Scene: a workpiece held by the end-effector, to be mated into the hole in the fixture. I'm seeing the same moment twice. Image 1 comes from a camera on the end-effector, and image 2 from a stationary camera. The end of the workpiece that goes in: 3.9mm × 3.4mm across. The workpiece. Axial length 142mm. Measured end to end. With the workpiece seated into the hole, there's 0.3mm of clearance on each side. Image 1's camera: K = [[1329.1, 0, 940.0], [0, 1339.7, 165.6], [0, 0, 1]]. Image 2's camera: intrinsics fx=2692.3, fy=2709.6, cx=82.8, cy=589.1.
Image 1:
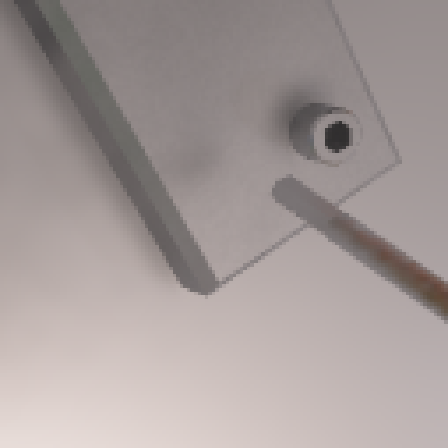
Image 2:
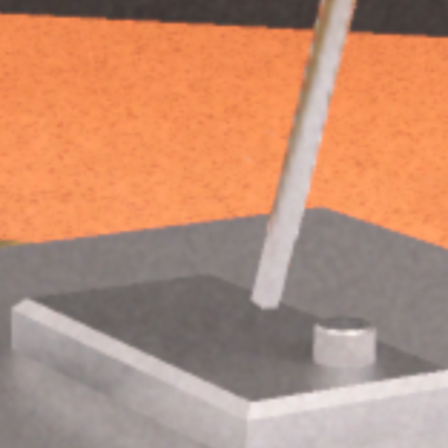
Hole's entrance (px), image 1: [337, 137]
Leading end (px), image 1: [282, 187]
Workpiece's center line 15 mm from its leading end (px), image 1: [366, 246]
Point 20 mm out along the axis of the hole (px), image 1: [435, 163]
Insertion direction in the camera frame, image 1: [-0.85, -0.18, 0.50]
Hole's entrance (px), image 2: [344, 323]
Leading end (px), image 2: [265, 300]
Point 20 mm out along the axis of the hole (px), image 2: [349, 168]
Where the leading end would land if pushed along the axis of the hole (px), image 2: [264, 334]
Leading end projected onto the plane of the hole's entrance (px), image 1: [261, 181]

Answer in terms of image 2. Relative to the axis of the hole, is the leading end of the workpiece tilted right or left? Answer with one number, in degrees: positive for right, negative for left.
-11

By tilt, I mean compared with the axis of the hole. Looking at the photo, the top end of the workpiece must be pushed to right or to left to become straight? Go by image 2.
left

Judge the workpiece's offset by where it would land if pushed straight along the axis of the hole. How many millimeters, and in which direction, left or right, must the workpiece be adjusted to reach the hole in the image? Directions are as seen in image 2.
10.2 mm, right

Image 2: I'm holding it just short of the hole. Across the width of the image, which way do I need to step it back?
To the right.

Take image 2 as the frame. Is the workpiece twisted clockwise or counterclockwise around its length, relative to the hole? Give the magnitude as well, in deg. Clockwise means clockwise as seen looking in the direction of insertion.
Can't tell exactly from this view: somewhere between 29 deg clockwise and 0 deg. I'd look again from closer, or from another side.

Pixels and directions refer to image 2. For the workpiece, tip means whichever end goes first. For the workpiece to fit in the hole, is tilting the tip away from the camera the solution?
No

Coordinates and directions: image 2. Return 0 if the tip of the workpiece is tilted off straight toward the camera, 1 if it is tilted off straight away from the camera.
1

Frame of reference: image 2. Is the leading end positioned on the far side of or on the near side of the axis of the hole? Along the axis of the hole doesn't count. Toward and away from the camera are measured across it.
Near side

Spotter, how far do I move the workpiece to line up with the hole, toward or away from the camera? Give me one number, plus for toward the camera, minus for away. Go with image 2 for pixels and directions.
-6.0 mm

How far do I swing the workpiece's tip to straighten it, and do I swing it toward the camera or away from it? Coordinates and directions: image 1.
16°, away from the camera

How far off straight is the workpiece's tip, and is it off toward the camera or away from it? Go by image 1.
16°, toward the camera
